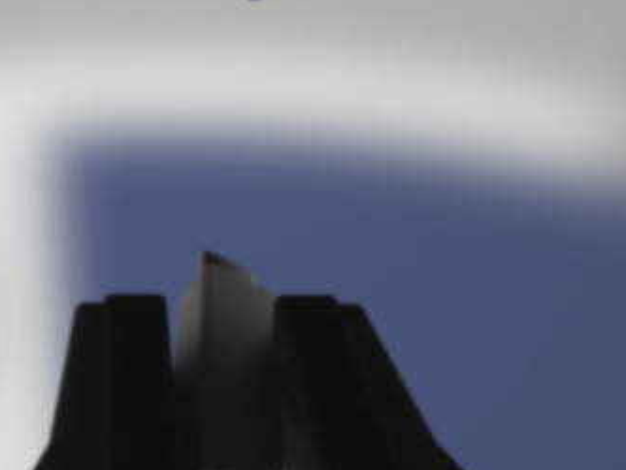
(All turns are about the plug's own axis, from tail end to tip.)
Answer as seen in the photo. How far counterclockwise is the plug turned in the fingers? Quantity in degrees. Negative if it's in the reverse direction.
-26
